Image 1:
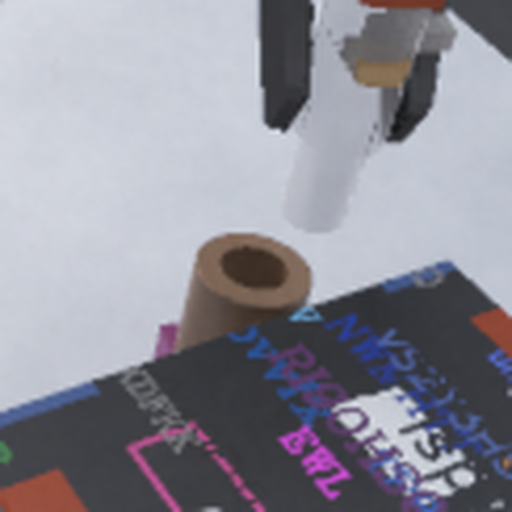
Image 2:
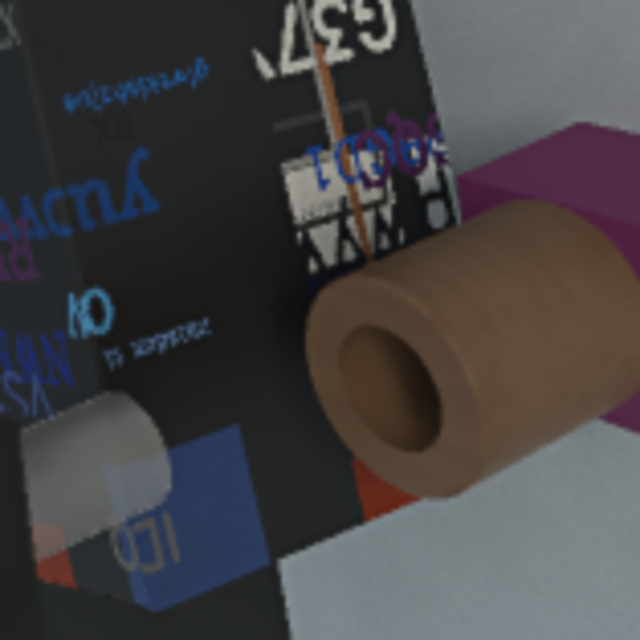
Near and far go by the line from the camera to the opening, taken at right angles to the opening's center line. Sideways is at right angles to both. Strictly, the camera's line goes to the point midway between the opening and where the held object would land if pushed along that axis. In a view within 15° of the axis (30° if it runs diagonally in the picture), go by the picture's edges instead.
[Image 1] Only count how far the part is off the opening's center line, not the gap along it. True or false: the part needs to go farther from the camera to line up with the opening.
True
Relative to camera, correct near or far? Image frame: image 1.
Far
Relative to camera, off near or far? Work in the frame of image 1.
Near
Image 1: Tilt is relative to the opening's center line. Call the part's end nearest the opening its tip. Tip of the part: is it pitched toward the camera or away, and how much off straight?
Away, 2°
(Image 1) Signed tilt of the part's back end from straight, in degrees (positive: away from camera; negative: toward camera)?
-2°
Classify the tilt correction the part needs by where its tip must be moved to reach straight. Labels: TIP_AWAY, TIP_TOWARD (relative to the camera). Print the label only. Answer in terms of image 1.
TIP_TOWARD
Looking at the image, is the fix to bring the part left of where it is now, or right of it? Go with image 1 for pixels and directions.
The fix is to bring it left.
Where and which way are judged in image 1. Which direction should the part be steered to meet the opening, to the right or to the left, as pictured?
It should be steered to the left.
